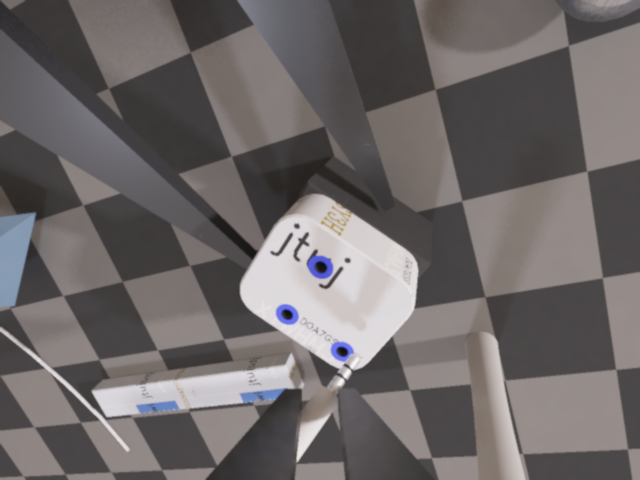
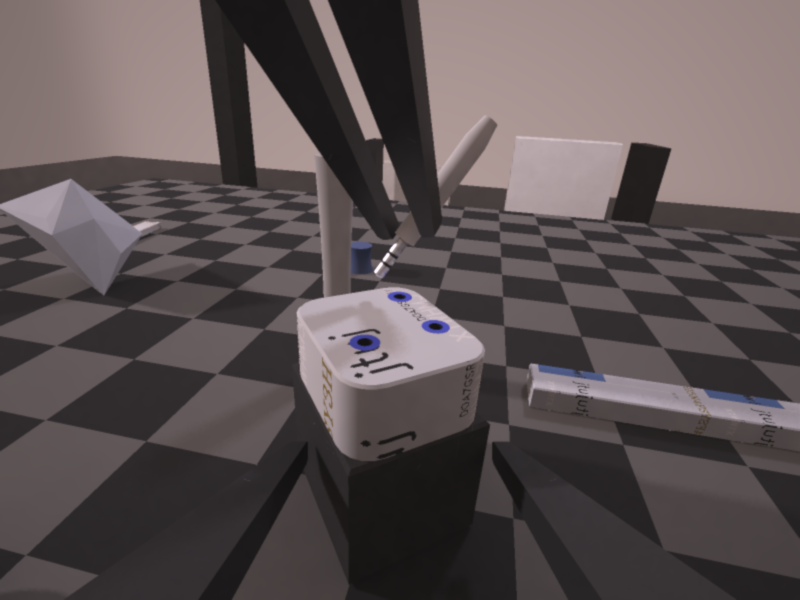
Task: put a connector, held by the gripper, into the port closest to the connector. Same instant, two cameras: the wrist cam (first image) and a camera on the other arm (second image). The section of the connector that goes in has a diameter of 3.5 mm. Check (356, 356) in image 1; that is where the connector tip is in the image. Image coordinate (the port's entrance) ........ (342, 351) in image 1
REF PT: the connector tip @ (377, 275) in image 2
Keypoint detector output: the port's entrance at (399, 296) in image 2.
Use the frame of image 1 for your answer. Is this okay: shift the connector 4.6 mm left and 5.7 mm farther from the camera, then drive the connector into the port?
No. Swing the connector's tail end 18° right and 29° closer to the camera, pivoting on its tip. Then make that move, and push it straight in.
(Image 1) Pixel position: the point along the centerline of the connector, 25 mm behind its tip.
(306, 426)
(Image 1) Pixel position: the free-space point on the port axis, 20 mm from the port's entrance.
(328, 394)
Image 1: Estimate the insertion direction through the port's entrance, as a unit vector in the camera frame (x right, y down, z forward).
[0.24, -0.38, 0.89]
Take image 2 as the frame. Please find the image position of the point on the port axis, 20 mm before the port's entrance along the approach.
(403, 236)
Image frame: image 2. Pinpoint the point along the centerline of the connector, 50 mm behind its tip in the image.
(478, 137)
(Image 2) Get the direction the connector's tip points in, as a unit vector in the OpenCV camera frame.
[-0.59, 0.78, 0.22]
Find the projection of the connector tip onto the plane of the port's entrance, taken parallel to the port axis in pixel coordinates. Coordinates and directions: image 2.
(377, 297)
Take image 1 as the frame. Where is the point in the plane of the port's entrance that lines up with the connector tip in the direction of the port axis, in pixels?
(360, 342)
